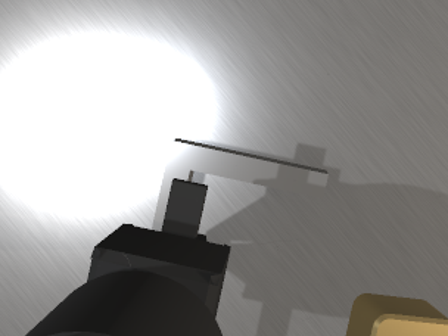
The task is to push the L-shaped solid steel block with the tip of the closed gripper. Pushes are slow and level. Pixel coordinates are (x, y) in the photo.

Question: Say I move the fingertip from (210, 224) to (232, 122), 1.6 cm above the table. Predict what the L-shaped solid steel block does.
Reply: It slides along with almost no turn.
